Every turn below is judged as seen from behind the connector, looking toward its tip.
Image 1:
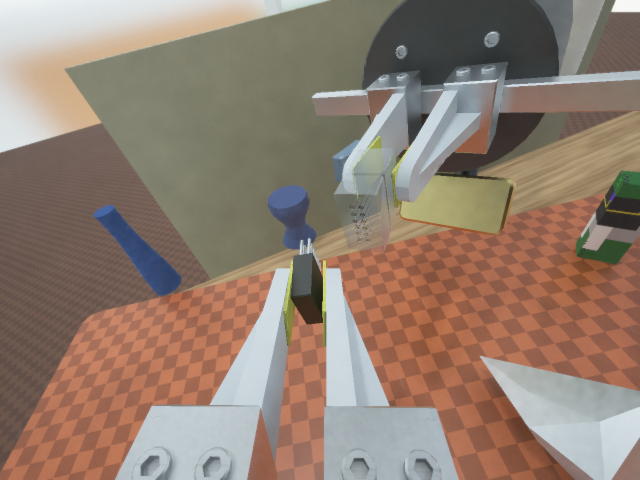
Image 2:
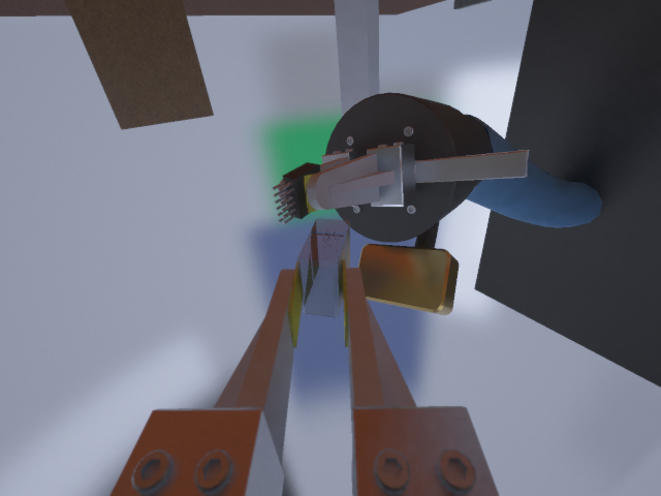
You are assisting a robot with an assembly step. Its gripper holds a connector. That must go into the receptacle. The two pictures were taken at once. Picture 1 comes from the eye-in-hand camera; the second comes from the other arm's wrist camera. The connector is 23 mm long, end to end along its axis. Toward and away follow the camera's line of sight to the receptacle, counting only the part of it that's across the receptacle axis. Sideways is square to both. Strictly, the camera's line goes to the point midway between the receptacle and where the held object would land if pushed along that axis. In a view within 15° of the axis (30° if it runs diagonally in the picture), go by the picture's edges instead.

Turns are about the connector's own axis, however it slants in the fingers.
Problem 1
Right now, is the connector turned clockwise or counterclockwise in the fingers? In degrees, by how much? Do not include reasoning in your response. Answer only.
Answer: Counterclockwise, 14°
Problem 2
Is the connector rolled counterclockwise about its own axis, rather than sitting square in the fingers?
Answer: Yes
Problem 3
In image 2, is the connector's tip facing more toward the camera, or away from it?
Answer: Toward
